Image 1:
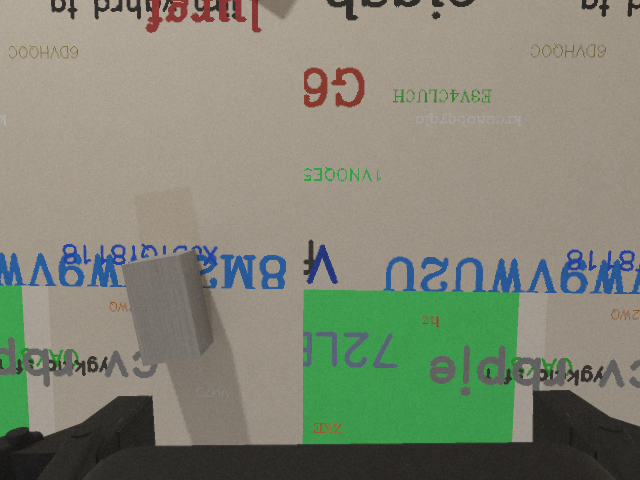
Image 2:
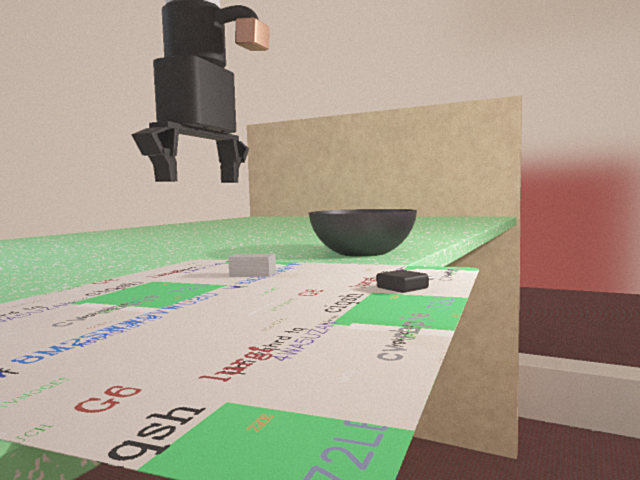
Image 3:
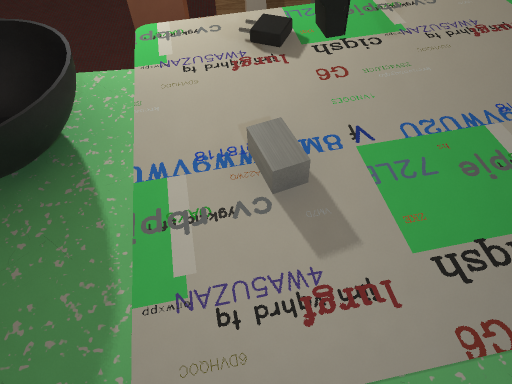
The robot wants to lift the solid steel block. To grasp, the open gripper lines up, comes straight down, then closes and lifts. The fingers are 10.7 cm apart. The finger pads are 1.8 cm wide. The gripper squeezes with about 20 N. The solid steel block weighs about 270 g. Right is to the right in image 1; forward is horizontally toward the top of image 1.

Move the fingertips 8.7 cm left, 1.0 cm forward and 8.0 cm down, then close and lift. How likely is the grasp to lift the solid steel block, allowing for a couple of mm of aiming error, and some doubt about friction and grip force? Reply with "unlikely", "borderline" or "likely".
unlikely

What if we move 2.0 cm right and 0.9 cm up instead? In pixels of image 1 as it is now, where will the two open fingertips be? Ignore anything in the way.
[214, 443] and [625, 439]
